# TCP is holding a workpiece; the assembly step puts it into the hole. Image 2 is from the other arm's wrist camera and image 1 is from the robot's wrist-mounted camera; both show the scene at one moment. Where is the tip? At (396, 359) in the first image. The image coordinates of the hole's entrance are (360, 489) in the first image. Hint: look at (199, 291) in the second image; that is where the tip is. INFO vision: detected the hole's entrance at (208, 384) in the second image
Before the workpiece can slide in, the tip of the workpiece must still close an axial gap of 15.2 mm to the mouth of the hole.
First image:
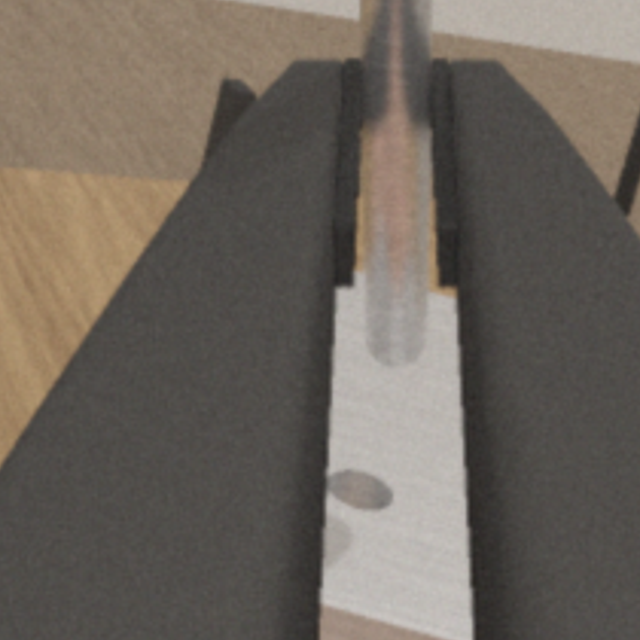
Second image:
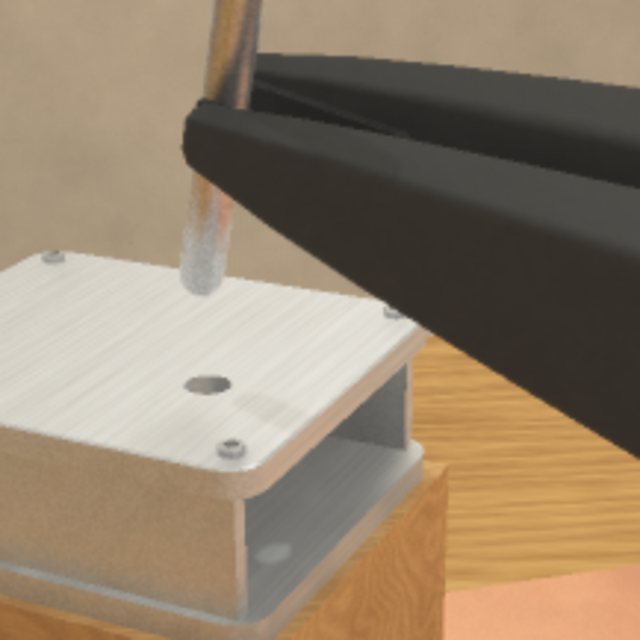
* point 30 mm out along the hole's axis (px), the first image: (431, 234)
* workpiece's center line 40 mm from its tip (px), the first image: (396, 25)
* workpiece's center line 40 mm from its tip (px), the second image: (230, 60)
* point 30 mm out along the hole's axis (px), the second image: (199, 196)
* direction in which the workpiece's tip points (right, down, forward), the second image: [-0.15, 0.67, 0.73]
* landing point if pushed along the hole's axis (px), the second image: (203, 384)
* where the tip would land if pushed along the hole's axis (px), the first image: (360, 486)
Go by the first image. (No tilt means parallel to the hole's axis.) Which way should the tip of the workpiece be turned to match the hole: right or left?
Left
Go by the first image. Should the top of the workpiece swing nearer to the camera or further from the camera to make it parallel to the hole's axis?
further
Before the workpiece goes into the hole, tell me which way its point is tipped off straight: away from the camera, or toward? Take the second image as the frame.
Away
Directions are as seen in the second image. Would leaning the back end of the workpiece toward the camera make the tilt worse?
Yes
